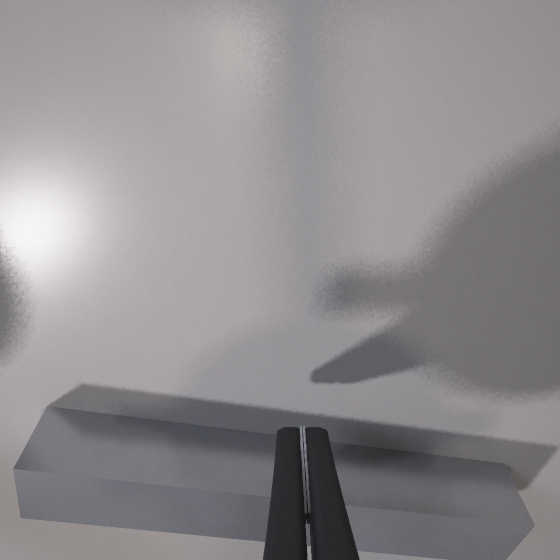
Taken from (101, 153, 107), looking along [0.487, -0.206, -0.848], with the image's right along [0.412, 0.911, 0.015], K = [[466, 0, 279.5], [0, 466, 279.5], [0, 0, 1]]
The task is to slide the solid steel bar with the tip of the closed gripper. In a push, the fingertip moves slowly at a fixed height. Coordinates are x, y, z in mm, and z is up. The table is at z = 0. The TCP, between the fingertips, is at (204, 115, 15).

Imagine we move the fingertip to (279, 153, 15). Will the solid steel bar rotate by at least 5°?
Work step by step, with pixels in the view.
The push goes from (301, 431) to (484, 529).
In the view, it goes mostly right.
The center of mass is at (282, 488). Projected to the push's height, it's at (283, 498).
The push's line passes above the center of mass.
Pushing right, above the center of mass, turns it clockwise.
Answer: Yes.
